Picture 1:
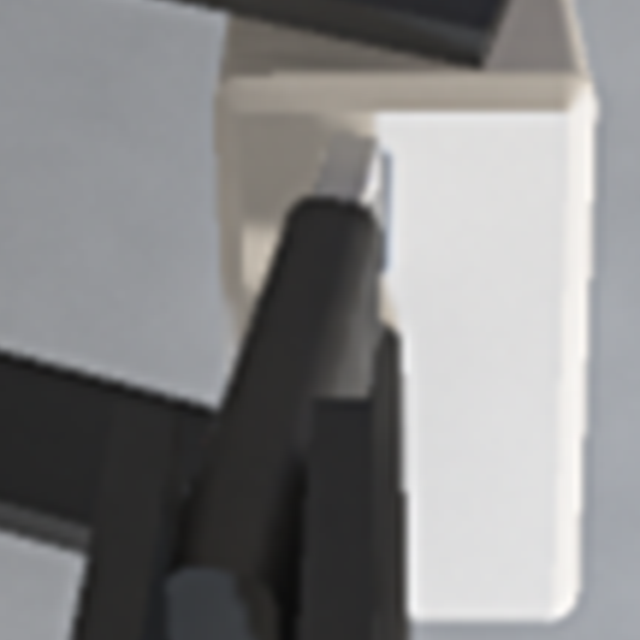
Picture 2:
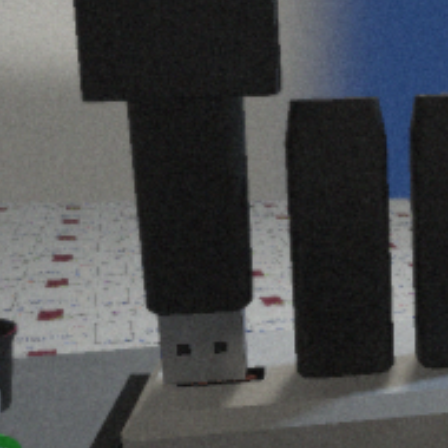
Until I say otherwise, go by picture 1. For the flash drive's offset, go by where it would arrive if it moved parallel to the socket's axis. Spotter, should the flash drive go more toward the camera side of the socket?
No

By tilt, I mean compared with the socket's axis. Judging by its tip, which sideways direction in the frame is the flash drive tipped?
Right

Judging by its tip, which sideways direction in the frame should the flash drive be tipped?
Left
